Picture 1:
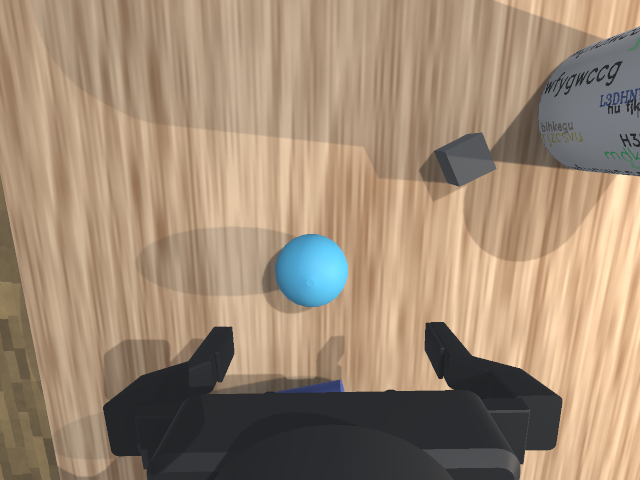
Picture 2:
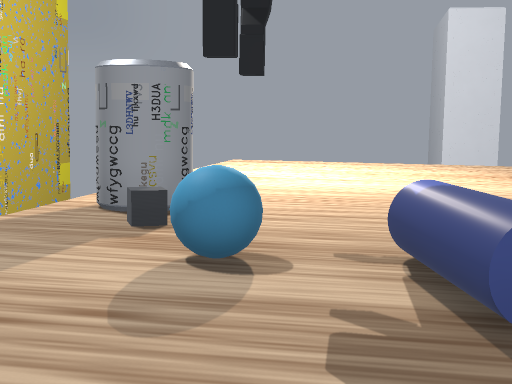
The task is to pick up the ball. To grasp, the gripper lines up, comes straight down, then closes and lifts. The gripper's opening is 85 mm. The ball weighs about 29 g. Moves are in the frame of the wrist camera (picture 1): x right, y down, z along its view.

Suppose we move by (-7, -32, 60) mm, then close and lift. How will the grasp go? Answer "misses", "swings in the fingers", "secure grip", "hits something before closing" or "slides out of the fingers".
secure grip

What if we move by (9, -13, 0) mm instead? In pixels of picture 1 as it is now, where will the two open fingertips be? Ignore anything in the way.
(254, 310) and (445, 306)

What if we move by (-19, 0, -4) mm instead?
(188, 342) and (383, 338)

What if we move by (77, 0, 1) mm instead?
(406, 339) and (597, 335)

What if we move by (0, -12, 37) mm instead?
(249, 299) and (405, 295)

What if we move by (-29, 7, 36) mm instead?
(195, 334) and (352, 331)

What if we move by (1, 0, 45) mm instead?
(254, 318) and (405, 315)

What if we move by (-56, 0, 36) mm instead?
(145, 322) and (302, 319)

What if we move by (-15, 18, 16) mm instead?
(209, 368) and (383, 365)
